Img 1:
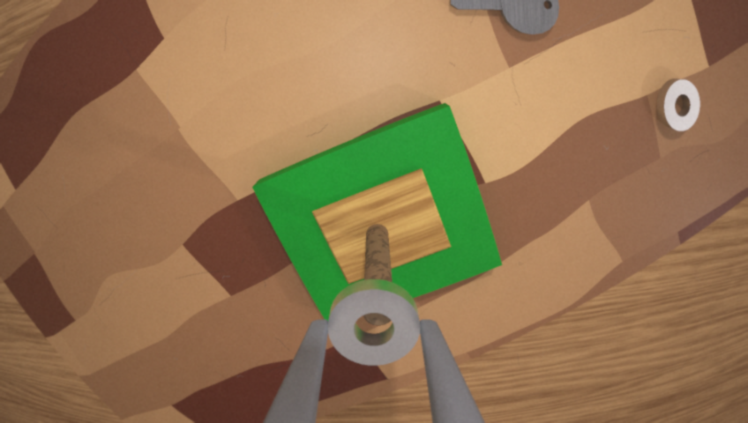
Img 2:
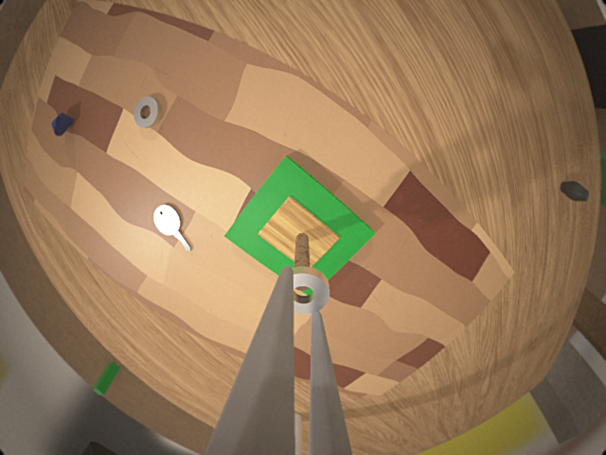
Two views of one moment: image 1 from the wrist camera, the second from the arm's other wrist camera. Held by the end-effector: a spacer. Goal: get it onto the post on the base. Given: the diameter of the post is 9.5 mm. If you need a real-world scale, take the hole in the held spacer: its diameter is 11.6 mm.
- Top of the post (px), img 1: (378, 314)
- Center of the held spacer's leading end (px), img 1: (373, 317)
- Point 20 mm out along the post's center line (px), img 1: (379, 358)
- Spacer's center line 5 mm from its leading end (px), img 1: (374, 326)
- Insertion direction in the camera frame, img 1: [0.00, -0.36, 0.93]
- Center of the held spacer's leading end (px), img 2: (303, 287)
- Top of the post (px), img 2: (301, 284)
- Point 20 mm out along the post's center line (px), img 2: (301, 309)
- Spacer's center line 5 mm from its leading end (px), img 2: (303, 293)
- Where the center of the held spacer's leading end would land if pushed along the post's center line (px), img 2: (303, 286)
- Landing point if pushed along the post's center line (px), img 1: (373, 315)

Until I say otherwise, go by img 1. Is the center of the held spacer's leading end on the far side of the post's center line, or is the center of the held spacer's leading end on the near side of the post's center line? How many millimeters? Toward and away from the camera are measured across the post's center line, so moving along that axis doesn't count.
0 mm

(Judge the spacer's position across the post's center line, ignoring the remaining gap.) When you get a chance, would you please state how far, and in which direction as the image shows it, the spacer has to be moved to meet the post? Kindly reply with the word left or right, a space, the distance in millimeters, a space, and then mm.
right 1 mm

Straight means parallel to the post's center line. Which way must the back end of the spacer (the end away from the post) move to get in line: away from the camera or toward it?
Away from the camera

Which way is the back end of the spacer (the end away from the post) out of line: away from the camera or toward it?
Toward it

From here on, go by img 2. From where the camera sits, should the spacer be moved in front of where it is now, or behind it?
in front

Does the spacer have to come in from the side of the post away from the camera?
Yes

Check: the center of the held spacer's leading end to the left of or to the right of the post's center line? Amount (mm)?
1 mm right

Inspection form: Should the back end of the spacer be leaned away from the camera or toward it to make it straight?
The back end should be leaned 2° toward the camera.
